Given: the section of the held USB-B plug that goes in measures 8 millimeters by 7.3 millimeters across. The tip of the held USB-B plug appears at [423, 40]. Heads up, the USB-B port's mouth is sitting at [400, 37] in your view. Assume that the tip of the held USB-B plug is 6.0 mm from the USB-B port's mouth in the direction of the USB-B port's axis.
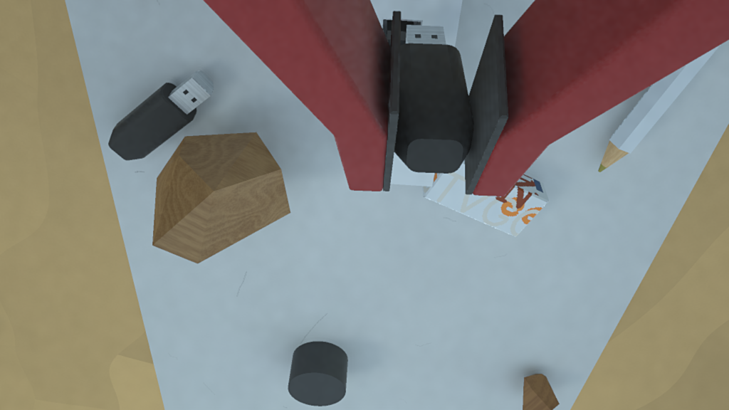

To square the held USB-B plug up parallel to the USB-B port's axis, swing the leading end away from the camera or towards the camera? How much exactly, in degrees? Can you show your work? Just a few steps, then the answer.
If it were straight, the held USB-B plug would be seen about 23° from end-on
It's seen about 25° from end-on
Its rear end leans 25 - 23 = 2° away from the camera, so its leading end points towards the camera
Final answer: Away, 2°

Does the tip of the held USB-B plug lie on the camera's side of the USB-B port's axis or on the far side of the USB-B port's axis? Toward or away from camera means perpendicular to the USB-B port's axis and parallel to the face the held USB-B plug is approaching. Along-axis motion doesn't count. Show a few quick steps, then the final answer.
Leading end at [423, 40], USB-B port at [400, 37]
Gap along the axis ≈ 6.0 mm
Pushed straight in, it lands at [422, 30]
Its miss has a component of 4.8 px towards the camera
Scale that way ≈ 4.1 px/mm
Offset = 4.8 / 4.1 = 1.2 mm
Final answer: Camera's side

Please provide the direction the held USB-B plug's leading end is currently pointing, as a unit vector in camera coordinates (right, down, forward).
[0.03, -0.66, 0.75]

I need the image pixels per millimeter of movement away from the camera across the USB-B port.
4.1

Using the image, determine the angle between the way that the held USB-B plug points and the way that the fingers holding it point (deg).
62°

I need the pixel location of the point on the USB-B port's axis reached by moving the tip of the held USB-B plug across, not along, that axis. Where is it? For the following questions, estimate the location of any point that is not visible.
[400, 47]

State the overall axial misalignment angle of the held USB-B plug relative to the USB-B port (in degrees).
2°
